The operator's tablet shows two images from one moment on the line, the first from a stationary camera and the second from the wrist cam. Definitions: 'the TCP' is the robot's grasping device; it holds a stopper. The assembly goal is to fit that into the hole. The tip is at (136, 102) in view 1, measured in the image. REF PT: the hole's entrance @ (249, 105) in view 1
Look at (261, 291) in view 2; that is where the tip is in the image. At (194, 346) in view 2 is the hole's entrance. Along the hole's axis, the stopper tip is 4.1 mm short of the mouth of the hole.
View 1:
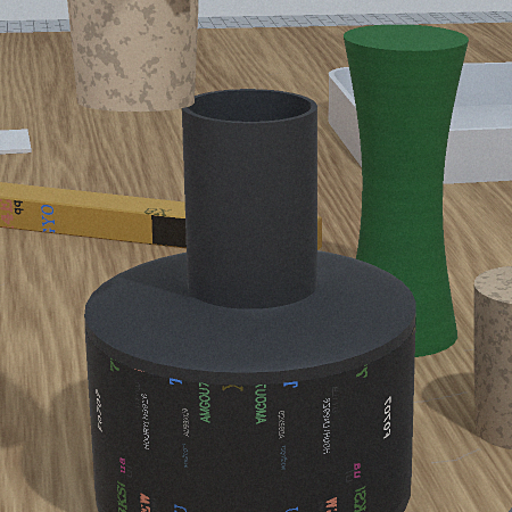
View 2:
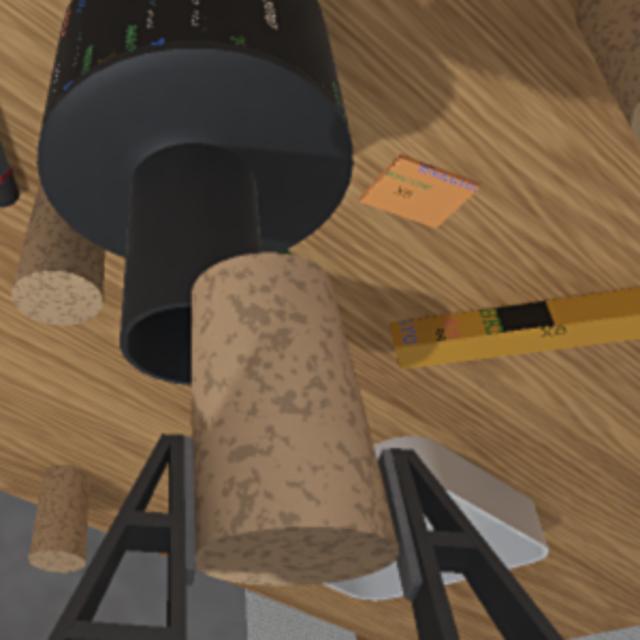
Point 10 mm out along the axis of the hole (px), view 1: (249, 63)
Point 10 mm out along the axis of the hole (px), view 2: (194, 390)
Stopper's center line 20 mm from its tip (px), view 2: (274, 397)
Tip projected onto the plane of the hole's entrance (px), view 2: (259, 273)
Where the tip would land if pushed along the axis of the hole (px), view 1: (137, 119)
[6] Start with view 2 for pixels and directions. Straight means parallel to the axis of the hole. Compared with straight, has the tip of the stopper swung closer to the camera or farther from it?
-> closer
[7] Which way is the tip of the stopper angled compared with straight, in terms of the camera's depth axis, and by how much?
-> Toward the camera, 5°
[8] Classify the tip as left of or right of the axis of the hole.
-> Right
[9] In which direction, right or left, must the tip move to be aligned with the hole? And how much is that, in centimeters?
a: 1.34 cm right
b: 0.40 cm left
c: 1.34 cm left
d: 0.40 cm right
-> c
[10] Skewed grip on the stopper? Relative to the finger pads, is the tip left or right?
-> Left
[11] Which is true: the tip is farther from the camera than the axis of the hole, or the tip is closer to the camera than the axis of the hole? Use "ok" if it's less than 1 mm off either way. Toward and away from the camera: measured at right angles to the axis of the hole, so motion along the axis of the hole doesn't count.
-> Closer
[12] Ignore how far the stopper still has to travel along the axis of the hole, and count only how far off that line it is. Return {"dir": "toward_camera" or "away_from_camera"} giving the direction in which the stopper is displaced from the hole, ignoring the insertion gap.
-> {"dir": "toward_camera"}
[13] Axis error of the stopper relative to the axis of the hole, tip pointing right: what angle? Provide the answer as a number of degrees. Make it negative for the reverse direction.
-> -2
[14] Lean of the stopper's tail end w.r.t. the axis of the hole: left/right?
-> Right
